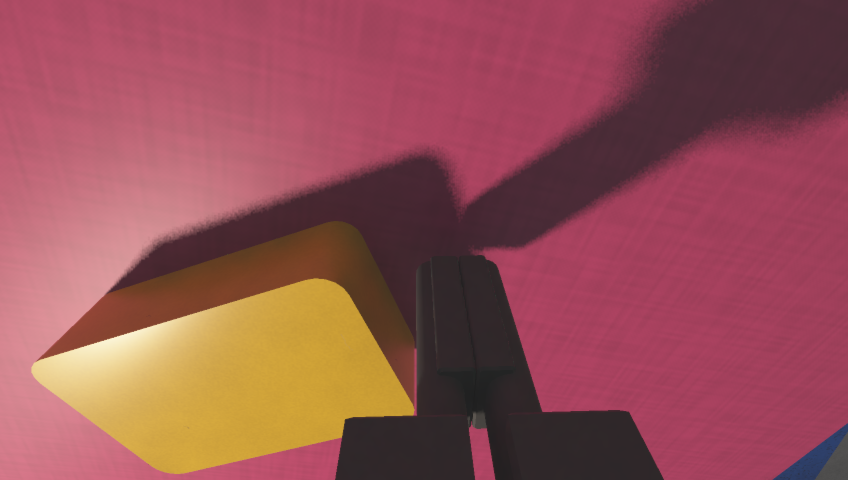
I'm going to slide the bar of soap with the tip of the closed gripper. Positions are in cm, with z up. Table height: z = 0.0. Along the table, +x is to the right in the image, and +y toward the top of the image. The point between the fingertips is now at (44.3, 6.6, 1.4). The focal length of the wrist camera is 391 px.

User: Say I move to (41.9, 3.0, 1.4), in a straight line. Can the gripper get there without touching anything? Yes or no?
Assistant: No

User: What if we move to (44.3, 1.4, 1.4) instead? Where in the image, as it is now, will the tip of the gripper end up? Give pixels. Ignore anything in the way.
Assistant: (450, 400)

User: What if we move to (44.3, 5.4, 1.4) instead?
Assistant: (455, 314)

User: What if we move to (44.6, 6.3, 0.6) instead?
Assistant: (464, 271)

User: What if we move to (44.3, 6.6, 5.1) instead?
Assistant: (473, 397)

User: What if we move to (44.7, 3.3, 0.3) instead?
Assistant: (461, 338)

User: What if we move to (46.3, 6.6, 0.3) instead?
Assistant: (517, 257)

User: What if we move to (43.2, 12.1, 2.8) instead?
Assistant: (413, 76)
